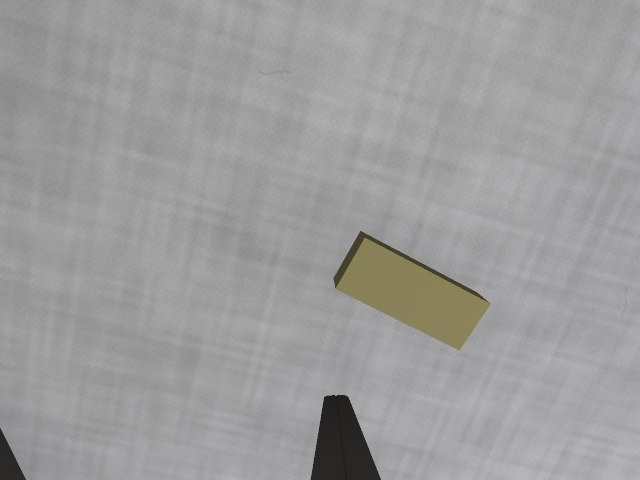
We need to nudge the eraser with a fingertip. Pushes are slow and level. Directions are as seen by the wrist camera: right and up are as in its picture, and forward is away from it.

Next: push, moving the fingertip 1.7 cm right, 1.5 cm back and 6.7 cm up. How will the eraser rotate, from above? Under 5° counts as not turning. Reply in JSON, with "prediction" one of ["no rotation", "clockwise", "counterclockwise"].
{"prediction": "clockwise"}

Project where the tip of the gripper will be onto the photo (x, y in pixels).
(384, 236)
